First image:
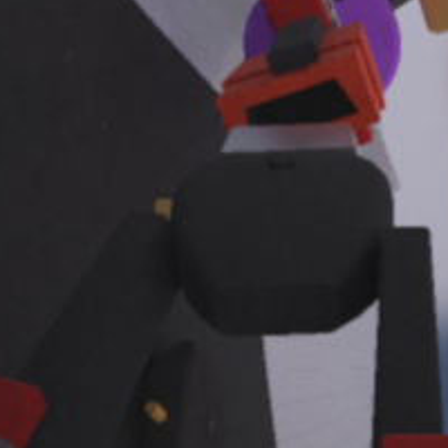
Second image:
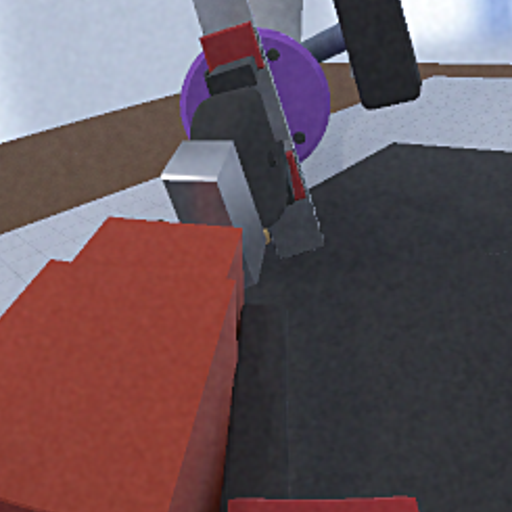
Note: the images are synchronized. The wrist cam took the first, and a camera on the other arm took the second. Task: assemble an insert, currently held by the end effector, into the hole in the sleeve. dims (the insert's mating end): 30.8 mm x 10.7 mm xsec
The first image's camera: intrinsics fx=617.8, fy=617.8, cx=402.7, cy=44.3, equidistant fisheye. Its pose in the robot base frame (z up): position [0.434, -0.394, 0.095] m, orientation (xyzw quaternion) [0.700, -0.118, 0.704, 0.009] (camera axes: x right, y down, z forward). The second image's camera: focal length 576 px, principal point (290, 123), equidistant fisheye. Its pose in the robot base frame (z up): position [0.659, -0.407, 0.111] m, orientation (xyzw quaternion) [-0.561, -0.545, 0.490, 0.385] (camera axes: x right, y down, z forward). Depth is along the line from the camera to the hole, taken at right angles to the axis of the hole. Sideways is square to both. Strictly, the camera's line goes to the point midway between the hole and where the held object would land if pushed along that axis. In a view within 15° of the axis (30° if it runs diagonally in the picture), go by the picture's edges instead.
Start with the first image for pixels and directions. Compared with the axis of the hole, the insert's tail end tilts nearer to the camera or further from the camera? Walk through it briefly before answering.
If it were straight, the insert would be seen about 20° from end-on
It's seen about 18° from end-on
Its tail end leans 20 - 18 = 2° nearer to the camera, so its tip points further from the camera
=> Nearer
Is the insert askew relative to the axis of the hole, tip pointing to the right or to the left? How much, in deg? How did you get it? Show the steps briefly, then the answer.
Tip at (293, 147)
50 mm back along its center line: (281, 255)
If it were straight, that would be at (256, 263)
The difference has a component of 20.9 px to the right
At about 7.16 px/mm, that's 20.9 / 7.16 = 2.9 mm
Its tail end leans asin(2.9 / 50) = 3° that way, so its tip points to the left
=> 3° left
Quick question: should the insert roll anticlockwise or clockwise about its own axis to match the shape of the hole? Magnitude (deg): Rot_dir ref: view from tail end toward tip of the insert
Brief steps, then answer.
Across its tip, its midline runs from (227, 150) to (359, 144)
Matched to the hole, that would run from (231, 168) to (355, 125)
So it's rolled about 17° clockwise
=> 17° anticlockwise
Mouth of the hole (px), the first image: (296, 112)
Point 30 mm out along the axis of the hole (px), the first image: (282, 150)
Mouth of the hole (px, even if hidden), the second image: (181, 334)
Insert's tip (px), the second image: (212, 240)
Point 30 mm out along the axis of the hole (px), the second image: (216, 245)
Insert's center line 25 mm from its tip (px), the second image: (232, 183)
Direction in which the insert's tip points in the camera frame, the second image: [-0.07, 0.35, -0.93]
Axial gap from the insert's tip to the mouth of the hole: 28.3 mm
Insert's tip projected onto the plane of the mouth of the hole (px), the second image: (177, 324)
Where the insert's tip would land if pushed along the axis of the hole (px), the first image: (304, 111)
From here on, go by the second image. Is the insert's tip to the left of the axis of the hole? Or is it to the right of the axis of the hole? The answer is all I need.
Left
